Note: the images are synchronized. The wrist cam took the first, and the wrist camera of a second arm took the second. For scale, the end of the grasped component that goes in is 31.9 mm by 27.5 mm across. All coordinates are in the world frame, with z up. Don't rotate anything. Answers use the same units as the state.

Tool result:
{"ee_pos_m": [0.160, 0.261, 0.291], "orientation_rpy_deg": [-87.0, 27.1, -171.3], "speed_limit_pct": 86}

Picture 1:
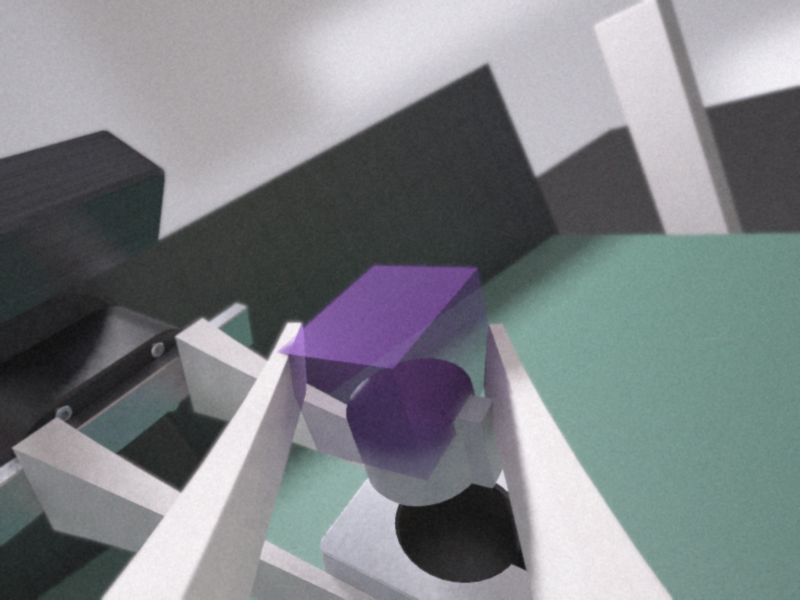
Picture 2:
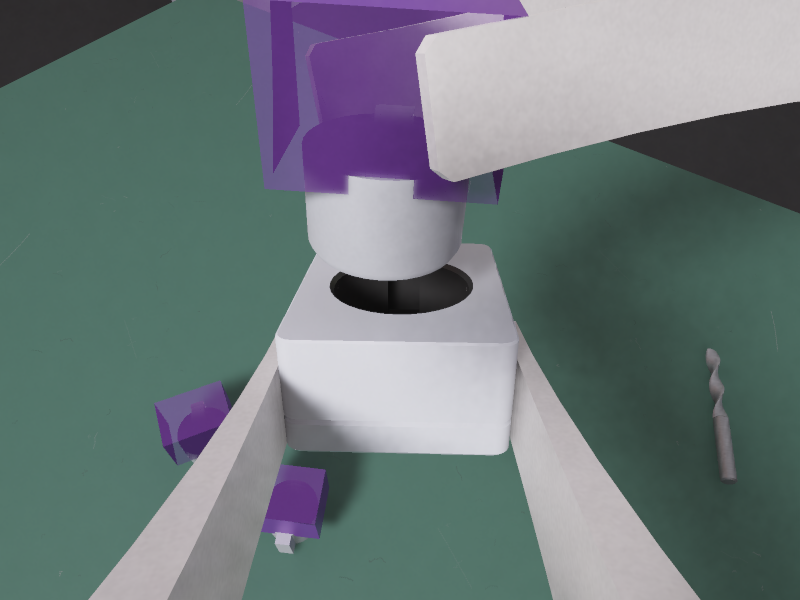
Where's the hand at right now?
[0.160, 0.261, 0.291]
